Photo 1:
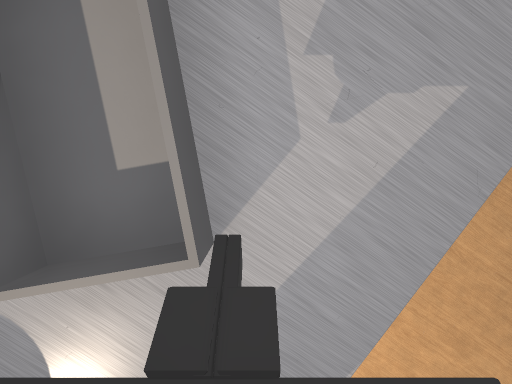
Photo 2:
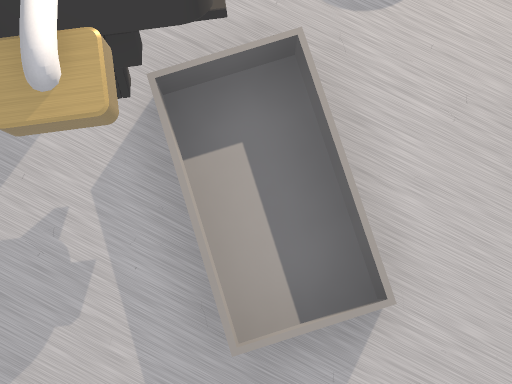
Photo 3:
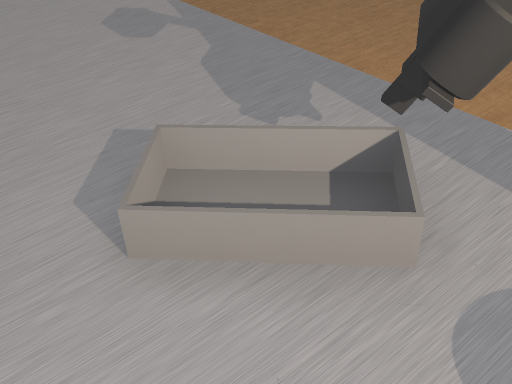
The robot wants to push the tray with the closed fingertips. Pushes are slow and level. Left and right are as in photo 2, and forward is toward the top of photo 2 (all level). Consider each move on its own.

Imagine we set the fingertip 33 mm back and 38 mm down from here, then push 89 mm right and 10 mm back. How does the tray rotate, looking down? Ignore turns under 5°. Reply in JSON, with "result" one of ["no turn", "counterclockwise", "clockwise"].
{"result": "clockwise"}

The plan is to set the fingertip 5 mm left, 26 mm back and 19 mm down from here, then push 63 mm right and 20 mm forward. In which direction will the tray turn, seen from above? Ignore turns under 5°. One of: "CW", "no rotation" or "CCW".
CW

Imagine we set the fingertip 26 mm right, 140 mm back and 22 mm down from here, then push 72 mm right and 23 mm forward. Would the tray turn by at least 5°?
Yes.

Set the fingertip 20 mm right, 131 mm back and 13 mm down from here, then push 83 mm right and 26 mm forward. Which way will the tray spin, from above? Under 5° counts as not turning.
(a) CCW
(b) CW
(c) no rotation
a

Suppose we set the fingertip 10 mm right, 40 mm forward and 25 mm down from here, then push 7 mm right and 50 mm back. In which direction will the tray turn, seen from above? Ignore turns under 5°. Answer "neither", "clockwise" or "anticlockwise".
anticlockwise

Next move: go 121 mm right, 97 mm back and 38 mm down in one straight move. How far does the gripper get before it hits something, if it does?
About 18 mm
